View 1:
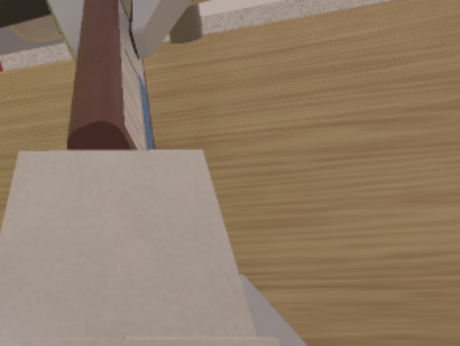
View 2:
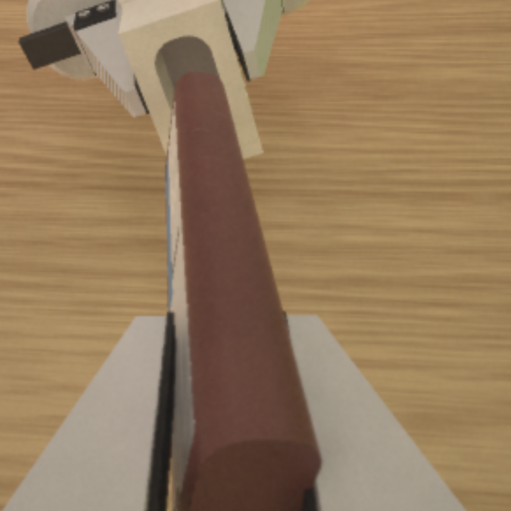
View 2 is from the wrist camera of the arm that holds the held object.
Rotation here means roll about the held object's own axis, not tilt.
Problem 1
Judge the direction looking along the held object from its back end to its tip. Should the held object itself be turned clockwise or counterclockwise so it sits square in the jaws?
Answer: counterclockwise

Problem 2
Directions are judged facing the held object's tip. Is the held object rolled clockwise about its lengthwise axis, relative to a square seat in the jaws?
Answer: no

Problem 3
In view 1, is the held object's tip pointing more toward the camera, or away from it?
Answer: toward

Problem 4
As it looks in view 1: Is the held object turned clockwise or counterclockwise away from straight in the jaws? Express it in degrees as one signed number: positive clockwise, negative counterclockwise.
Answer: -9

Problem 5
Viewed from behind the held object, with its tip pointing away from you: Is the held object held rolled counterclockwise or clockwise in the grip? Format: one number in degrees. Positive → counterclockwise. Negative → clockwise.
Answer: -9
